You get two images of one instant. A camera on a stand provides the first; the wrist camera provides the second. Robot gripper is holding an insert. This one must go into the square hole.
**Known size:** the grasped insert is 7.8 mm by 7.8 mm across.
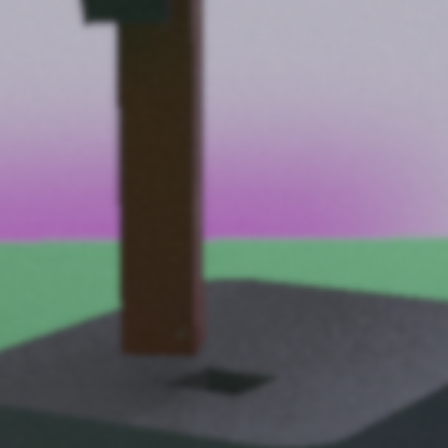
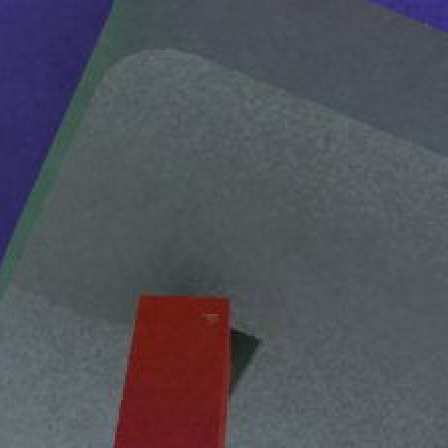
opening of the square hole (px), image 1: (222,380)

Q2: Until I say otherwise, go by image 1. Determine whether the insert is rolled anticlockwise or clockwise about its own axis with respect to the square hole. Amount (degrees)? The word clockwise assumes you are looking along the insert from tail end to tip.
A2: anticlockwise, 24°

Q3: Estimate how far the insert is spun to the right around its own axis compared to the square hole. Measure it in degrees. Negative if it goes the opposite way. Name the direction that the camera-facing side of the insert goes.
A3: 24
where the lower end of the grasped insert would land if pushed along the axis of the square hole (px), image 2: (189,304)
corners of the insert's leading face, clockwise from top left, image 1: (132,337), (205,339), (195,357), (120,355)

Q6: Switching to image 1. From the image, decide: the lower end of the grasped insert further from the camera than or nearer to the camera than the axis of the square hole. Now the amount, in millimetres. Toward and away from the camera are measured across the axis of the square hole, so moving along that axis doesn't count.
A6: further, 0.2 mm
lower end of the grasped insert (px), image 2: (185,331)
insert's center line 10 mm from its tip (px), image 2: (175,414)
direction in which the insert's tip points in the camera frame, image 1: [0.00, 0.96, 0.29]

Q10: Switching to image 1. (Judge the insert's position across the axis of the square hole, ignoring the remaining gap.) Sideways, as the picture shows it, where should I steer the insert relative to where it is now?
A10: Further right
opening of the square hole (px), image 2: (197,358)
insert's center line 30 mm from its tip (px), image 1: (160,59)
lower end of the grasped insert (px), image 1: (163,347)
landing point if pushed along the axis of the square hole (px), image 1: (164,381)
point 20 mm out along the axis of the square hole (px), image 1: (220,193)

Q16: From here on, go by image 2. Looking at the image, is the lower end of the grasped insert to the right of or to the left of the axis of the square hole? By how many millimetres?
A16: left, 1.3 mm

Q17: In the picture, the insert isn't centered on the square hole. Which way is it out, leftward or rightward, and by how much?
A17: Leftward, 1.3 mm
